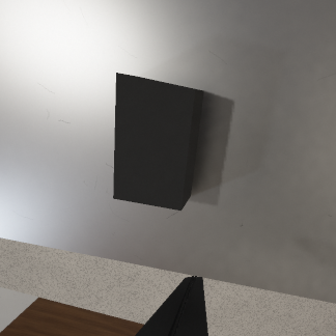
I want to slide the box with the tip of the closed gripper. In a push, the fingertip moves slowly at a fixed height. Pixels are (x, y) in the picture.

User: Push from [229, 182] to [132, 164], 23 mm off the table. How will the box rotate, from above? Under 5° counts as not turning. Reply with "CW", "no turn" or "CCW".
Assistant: CW
